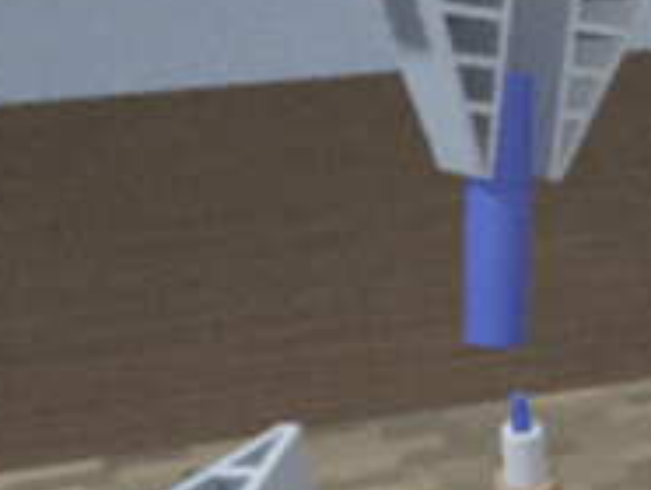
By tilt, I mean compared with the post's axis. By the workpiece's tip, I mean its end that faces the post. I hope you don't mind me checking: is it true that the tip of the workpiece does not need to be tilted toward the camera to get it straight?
Yes

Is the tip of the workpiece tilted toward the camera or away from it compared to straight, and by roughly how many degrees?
Toward the camera, 14°

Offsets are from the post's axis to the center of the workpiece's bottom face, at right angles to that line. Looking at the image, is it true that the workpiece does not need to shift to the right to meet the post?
No

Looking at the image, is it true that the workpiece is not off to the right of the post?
Yes

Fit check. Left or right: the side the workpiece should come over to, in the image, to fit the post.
Right

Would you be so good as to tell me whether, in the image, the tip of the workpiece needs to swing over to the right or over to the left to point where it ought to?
It needs to swing 7° over to the right.

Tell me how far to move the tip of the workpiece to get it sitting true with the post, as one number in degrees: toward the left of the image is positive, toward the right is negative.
-7°

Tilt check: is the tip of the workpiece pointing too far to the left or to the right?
left
